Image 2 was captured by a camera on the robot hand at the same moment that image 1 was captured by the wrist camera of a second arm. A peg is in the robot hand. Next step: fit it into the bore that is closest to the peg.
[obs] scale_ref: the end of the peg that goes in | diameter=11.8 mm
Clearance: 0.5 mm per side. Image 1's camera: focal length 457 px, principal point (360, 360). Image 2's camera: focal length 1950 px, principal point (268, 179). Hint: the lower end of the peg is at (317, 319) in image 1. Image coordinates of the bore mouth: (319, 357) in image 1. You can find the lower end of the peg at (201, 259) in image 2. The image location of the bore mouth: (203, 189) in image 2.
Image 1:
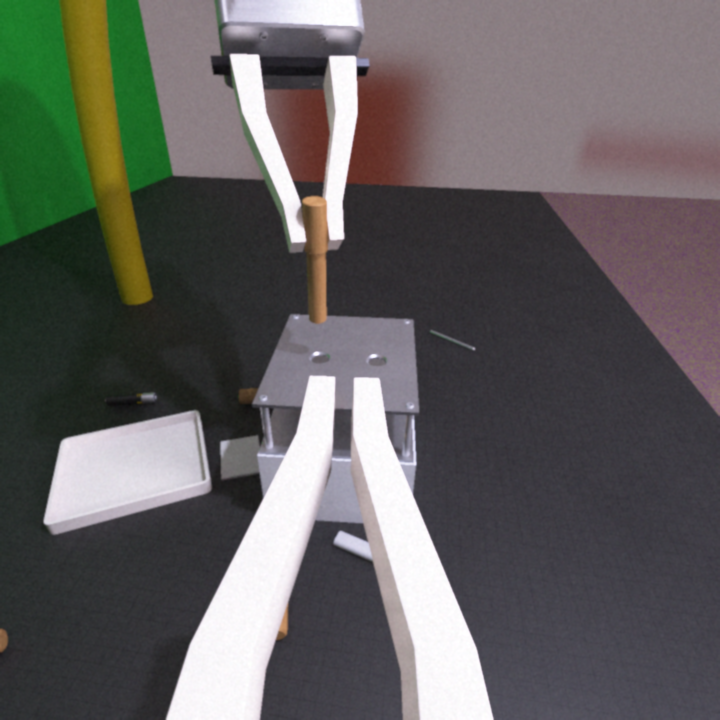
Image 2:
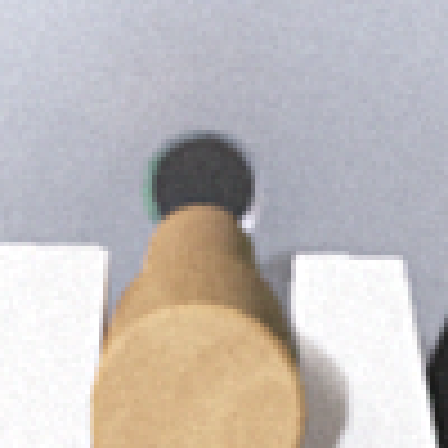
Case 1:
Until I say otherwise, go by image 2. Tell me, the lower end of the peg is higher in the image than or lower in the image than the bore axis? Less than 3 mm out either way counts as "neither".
neither
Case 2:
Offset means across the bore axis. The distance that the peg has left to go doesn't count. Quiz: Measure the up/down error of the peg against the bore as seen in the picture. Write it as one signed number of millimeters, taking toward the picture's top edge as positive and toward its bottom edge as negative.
-1.8 mm
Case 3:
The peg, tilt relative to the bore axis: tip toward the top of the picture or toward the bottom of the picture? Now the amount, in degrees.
down, 6 degrees
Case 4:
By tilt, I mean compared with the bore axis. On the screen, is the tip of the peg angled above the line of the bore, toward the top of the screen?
No
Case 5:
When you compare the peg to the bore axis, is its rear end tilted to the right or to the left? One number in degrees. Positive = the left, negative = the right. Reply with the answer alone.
0
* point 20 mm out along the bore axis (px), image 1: (318, 333)
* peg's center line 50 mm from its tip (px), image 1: (315, 251)
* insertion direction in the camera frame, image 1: [-0.01, 0.84, 0.54]
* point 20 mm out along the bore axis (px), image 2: (202, 224)
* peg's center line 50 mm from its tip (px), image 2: (199, 335)
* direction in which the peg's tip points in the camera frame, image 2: [-0.03, -0.08, 1.00]
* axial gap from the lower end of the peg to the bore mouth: 29.4 mm
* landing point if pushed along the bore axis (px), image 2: (203, 204)
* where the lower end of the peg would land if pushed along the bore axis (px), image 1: (319, 356)
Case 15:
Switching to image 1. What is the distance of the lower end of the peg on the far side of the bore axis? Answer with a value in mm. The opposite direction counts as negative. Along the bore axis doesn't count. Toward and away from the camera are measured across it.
1.8
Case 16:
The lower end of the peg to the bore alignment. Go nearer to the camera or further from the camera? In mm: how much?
nearer, 1.8 mm
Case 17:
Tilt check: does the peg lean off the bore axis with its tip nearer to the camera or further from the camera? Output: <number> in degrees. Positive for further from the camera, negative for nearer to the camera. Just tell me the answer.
6
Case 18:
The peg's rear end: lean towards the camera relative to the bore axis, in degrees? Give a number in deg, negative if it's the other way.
6
